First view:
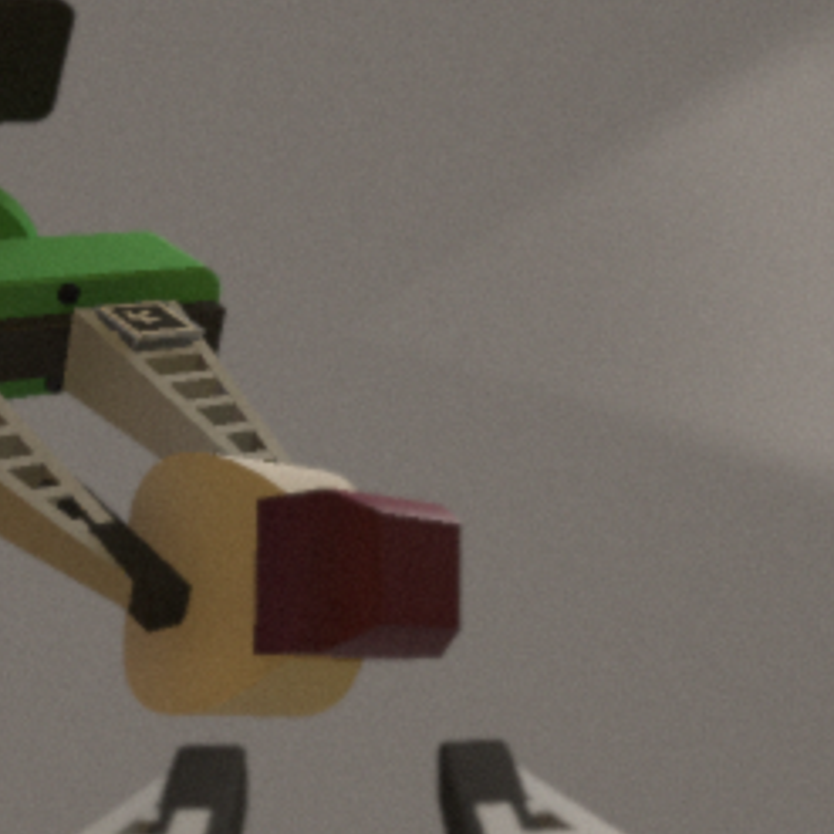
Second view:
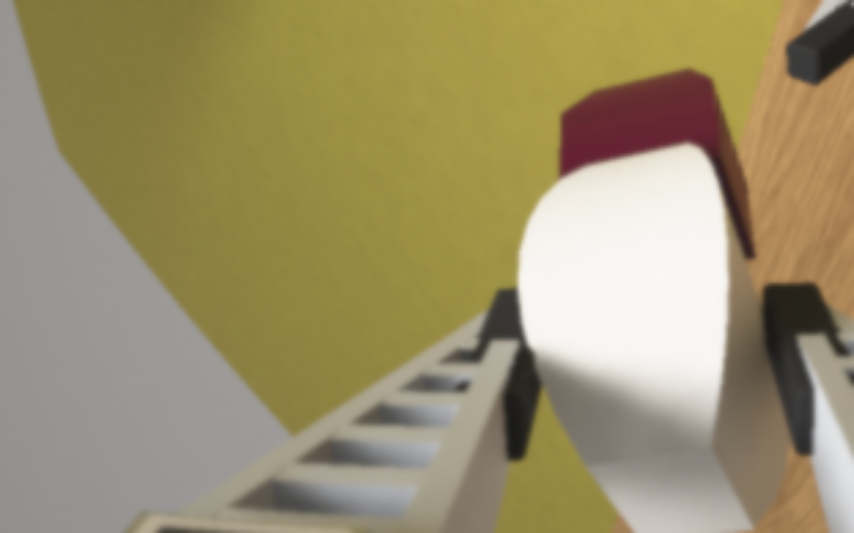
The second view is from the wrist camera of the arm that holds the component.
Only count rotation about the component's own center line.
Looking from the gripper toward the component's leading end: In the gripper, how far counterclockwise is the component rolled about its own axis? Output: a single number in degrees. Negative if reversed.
15
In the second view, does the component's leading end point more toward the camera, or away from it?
away
